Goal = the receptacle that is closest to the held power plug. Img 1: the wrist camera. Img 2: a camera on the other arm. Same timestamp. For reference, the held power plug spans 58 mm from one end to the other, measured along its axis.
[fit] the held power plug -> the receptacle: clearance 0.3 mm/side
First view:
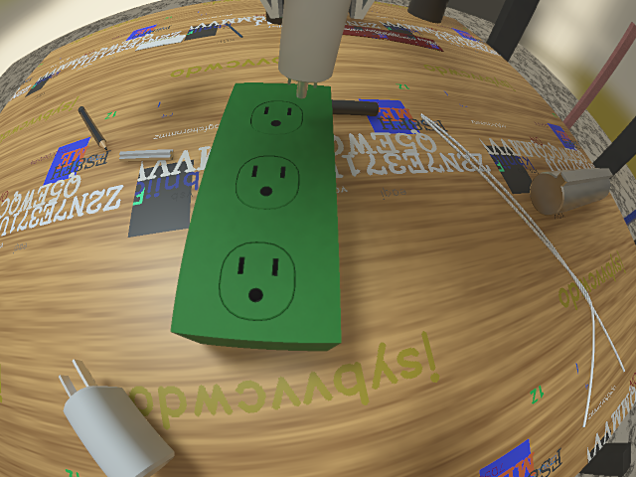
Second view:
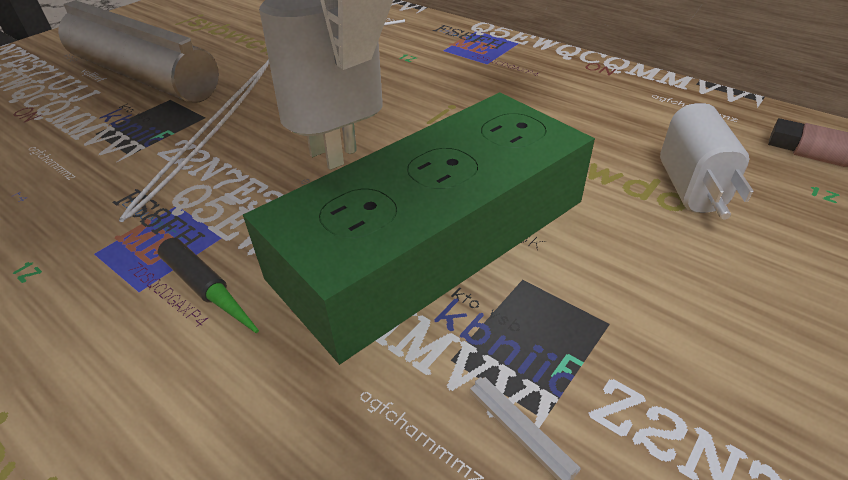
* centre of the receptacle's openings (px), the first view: (277, 116)
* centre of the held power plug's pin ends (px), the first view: (301, 89)
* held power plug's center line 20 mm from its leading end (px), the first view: (307, 55)
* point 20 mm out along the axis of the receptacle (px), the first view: (276, 85)
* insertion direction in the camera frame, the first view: [-0.10, 0.46, 0.89]
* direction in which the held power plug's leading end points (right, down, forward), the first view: [-0.16, 0.39, 0.91]
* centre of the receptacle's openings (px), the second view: (358, 212)
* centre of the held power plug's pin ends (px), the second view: (338, 156)
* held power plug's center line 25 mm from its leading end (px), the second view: (330, 94)
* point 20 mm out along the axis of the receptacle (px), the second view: (352, 171)
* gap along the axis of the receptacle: 19.7 mm
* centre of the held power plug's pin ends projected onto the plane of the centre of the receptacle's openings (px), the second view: (344, 196)
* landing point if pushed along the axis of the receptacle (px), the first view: (299, 119)

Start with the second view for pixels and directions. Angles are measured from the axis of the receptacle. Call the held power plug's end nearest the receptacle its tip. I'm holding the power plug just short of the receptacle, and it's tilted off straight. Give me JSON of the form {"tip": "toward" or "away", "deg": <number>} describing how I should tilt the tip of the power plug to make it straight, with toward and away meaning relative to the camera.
{"tip": "away", "deg": 5}

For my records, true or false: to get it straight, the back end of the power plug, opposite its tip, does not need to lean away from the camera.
True

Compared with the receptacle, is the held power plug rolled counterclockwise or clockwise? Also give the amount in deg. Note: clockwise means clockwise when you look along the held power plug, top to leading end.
0°

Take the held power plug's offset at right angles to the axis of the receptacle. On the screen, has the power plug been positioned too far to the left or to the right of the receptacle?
It has been positioned too far to the left.

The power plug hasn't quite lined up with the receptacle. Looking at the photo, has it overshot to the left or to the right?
It has overshot to the left.

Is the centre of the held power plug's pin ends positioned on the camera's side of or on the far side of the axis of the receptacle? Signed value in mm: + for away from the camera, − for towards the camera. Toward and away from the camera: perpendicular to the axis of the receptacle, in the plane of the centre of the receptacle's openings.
11.5

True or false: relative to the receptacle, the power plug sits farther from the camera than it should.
True

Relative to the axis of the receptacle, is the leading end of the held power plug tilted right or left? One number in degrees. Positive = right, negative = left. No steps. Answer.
-2

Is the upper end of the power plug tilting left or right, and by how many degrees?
Right, 2 degrees

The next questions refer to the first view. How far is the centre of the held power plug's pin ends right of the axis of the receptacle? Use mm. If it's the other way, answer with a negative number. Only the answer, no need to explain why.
12.1

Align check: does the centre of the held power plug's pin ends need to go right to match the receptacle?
no
